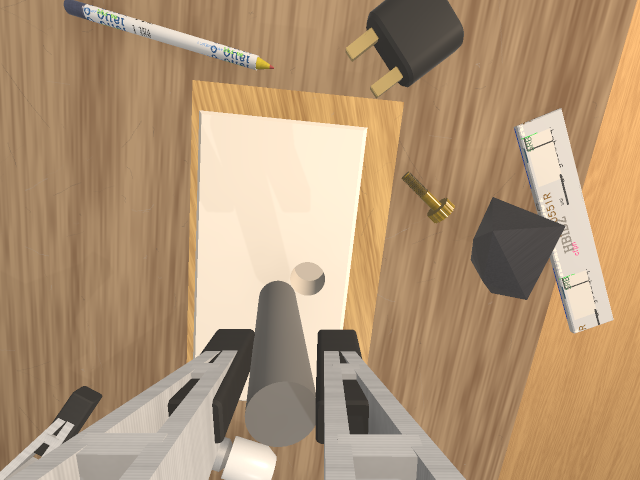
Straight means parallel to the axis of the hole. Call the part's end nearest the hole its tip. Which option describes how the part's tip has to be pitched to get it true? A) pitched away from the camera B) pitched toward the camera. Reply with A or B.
B
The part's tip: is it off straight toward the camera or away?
Away, by 3°.
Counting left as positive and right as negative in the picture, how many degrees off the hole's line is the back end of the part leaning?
-9°
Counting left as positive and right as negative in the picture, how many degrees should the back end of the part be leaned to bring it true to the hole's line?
9°
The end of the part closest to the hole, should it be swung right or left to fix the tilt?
It should be swung right.
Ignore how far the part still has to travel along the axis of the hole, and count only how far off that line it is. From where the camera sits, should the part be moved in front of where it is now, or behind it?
in front
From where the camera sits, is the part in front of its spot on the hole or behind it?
behind
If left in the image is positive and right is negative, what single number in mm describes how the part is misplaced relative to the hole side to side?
+9 mm
